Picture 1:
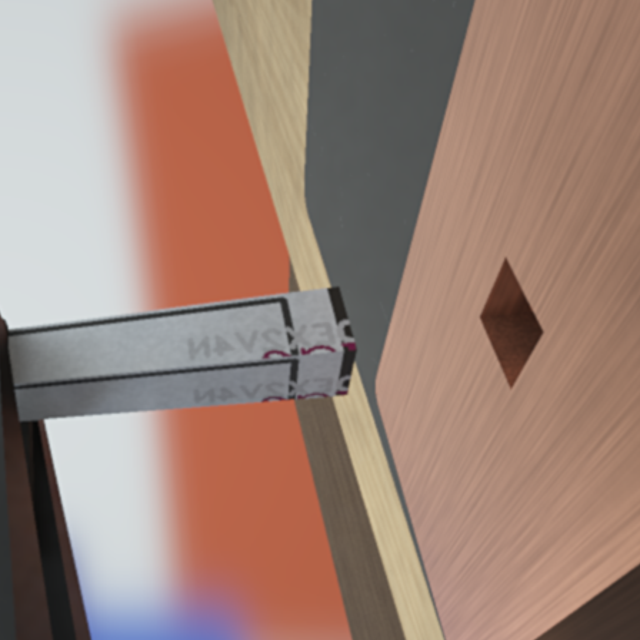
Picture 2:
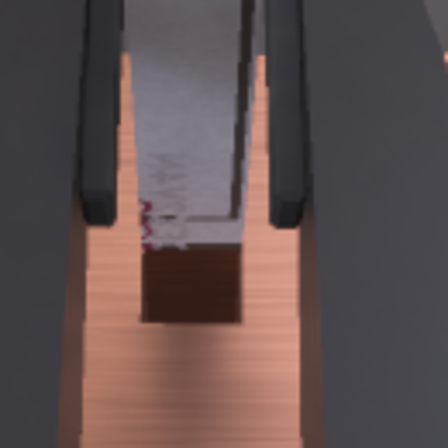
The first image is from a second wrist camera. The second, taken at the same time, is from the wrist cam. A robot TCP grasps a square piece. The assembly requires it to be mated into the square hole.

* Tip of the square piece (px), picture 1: (343, 341)
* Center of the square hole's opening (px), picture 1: (508, 324)
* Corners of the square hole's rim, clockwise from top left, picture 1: (505, 256), (543, 332), (511, 390), (479, 317)
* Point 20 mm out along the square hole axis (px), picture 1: (319, 343)
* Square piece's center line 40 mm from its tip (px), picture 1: (37, 373)
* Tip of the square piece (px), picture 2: (192, 204)
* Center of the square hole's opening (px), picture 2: (192, 277)
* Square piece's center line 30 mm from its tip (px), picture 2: (193, 29)
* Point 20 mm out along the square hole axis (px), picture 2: (192, 191)
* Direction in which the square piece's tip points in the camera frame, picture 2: [0.01, 0.67, 0.75]
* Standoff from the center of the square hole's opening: 17.3 mm
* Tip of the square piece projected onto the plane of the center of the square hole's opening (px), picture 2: (191, 277)
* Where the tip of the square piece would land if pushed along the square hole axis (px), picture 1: (508, 324)

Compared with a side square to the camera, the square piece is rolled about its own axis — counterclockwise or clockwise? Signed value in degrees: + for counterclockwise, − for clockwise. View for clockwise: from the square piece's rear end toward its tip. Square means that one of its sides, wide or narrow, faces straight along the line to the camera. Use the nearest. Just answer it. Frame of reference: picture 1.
36

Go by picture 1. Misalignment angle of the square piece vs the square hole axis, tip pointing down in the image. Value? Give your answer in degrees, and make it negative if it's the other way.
0

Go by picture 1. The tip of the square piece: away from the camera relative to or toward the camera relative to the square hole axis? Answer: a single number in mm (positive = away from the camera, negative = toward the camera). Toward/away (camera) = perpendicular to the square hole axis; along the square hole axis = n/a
0.0
